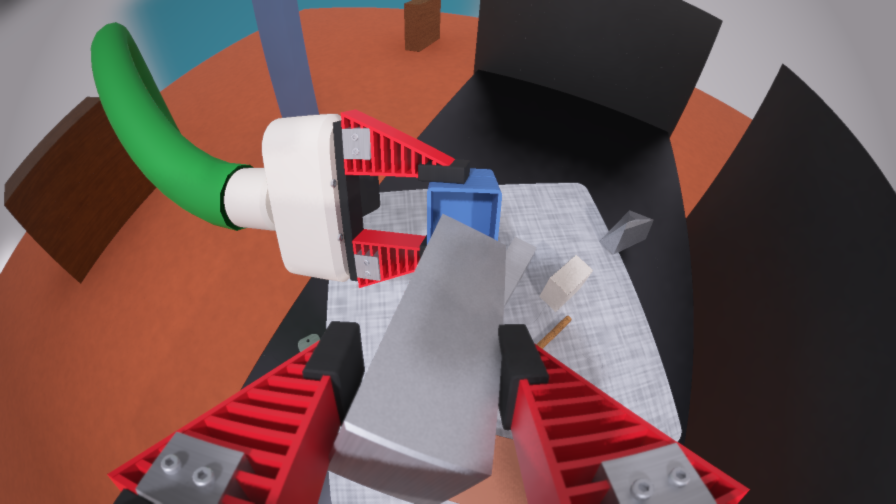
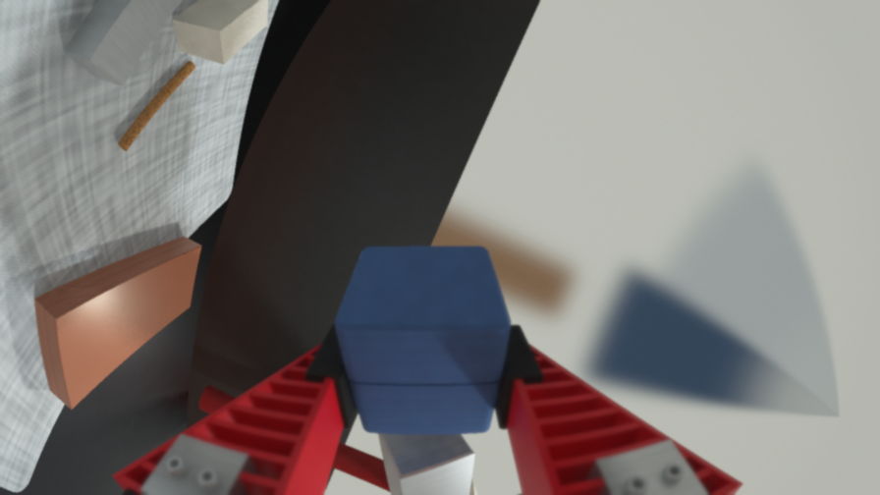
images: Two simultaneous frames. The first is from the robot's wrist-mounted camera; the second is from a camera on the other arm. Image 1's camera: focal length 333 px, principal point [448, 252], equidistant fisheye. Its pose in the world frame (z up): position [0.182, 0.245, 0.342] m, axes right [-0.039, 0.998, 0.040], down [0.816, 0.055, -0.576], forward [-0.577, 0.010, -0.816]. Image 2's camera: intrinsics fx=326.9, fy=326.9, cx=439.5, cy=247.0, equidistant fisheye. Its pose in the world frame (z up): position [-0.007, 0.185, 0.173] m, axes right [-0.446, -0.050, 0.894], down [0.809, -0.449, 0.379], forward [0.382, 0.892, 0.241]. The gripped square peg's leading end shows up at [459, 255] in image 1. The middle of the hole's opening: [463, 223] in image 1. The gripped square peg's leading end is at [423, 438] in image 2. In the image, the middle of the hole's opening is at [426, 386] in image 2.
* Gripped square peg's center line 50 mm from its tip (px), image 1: [438, 331]
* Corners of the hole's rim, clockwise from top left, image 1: [430, 191], [498, 193], [492, 252], [430, 250]
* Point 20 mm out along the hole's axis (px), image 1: [464, 240]
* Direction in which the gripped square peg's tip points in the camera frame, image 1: [0.16, -0.47, 0.87]
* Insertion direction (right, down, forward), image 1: [0.02, -0.48, 0.88]
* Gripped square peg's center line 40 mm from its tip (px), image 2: [425, 486]
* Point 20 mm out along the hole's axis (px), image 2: [427, 418]
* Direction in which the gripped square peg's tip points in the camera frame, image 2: [0.00, -0.95, -0.31]
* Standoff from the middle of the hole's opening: 31.1 mm
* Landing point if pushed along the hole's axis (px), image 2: [420, 391]
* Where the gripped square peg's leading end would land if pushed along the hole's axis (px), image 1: [459, 226]
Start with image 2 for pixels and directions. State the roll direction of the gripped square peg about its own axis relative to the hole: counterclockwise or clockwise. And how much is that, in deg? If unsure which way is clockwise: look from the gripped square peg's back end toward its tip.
Clockwise, 23°
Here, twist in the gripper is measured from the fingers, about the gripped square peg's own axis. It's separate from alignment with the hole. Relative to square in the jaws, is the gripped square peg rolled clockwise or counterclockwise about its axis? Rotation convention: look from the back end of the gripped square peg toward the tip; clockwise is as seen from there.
Clockwise
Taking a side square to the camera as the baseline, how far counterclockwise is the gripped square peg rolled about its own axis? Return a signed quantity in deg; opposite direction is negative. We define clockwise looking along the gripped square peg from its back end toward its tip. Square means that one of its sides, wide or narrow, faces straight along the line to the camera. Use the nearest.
-20
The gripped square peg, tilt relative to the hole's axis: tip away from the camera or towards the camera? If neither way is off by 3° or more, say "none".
Away
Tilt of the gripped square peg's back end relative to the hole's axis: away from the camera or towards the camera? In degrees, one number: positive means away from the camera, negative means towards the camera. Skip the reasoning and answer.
-8
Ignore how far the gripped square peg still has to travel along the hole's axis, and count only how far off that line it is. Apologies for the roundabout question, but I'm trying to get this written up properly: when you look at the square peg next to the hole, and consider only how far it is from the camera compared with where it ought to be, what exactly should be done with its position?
Move it farther from the camera
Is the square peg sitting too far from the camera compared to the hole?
No
